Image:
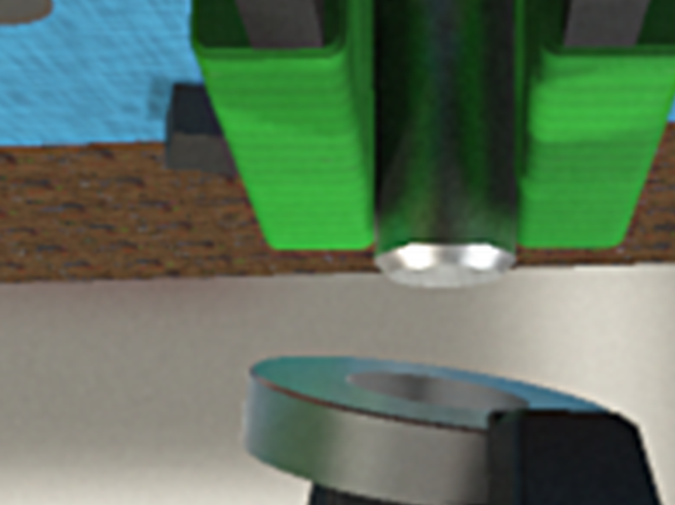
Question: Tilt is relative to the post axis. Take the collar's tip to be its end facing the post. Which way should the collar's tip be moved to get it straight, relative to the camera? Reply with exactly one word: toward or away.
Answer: away
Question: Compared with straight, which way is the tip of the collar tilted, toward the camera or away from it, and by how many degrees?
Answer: Toward the camera, 15°
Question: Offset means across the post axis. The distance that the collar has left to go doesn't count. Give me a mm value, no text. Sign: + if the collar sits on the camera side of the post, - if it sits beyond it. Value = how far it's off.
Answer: 23.0
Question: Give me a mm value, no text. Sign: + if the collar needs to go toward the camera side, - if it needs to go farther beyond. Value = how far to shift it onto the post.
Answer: -23.0
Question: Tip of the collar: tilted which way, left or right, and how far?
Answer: 9° to the right
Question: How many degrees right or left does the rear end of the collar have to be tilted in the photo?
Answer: 9° right.
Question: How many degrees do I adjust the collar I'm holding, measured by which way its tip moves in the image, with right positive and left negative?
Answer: -9°
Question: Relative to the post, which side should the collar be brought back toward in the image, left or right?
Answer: Right
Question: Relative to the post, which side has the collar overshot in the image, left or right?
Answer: Left
